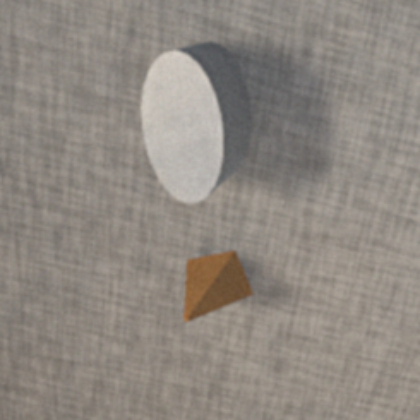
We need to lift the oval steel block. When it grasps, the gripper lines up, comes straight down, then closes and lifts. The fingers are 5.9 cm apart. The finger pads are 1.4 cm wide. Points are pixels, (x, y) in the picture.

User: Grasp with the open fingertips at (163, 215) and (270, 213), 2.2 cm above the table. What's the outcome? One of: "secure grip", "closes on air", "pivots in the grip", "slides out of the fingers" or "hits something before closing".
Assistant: closes on air
